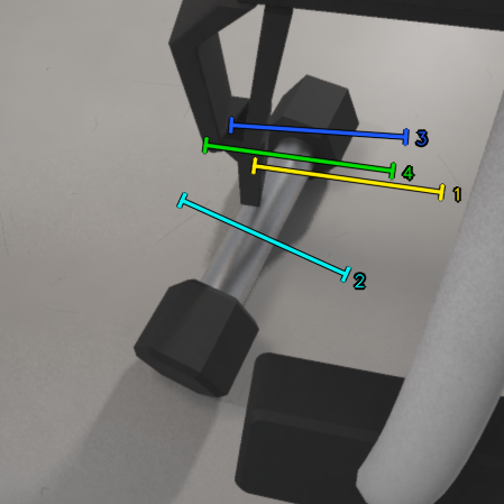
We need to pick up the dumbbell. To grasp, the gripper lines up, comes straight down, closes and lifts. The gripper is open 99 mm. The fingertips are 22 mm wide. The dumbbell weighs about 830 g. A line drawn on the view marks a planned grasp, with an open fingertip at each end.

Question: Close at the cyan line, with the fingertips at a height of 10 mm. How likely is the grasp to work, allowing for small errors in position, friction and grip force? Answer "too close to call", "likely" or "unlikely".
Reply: likely
